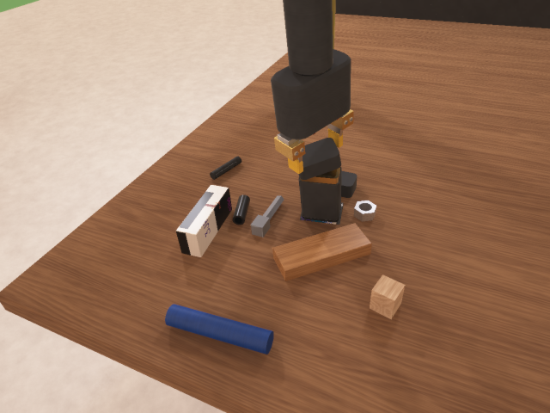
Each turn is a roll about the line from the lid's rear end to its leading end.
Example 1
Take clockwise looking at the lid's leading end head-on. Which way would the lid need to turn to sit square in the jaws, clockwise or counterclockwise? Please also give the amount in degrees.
clockwise, 27.3°
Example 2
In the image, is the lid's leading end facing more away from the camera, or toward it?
away
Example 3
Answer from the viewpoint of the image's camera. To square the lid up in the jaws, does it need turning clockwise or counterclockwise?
counterclockwise
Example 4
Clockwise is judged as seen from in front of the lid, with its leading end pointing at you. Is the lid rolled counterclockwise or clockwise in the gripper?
counterclockwise
